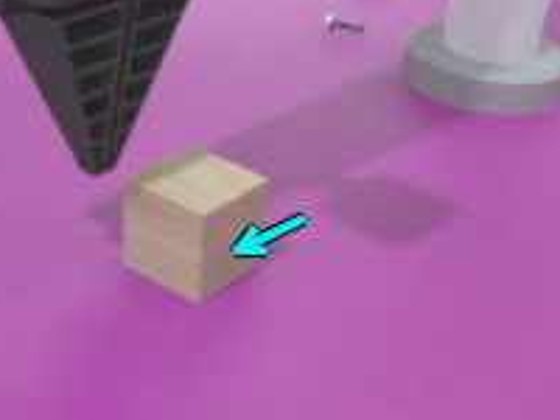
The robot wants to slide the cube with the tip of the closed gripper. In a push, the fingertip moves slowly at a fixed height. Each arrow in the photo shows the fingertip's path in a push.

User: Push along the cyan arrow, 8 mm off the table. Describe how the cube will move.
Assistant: It slides, and turns clockwise by about 30° (seen from above).
